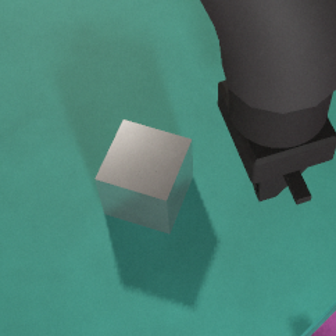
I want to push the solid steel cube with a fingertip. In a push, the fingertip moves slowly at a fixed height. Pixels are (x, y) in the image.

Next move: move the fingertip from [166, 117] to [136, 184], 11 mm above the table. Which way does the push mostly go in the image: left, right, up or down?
down

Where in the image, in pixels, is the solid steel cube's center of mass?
[147, 177]

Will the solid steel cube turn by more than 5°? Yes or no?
Yes
